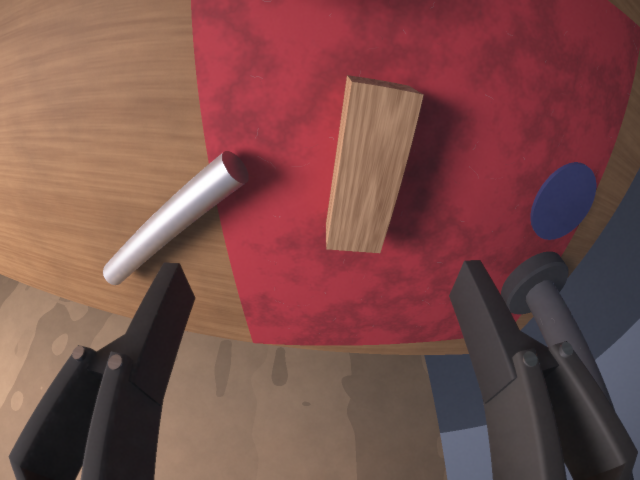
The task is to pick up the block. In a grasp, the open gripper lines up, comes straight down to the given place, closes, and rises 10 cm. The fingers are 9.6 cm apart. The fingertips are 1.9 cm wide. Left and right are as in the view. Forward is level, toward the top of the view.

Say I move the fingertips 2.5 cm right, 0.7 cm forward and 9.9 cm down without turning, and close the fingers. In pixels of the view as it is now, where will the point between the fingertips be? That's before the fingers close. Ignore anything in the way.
(363, 150)

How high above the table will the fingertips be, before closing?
2.3 cm

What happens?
It's held firmly, and lifts cleanly.
